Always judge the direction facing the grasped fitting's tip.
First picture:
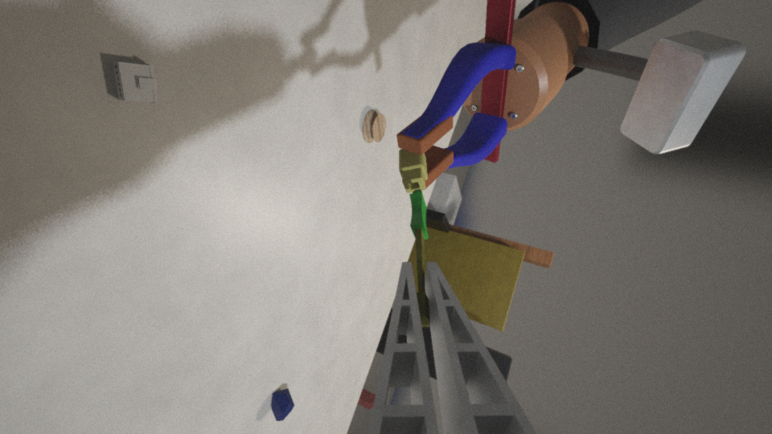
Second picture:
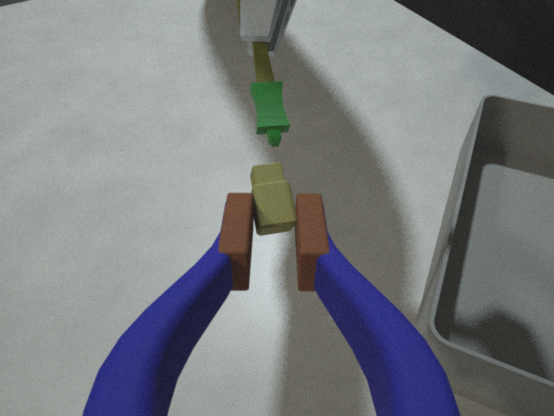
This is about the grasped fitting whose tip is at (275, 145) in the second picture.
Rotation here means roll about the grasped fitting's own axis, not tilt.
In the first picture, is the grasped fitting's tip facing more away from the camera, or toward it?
Away

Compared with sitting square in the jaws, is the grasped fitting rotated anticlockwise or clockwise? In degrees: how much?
19 degrees clockwise
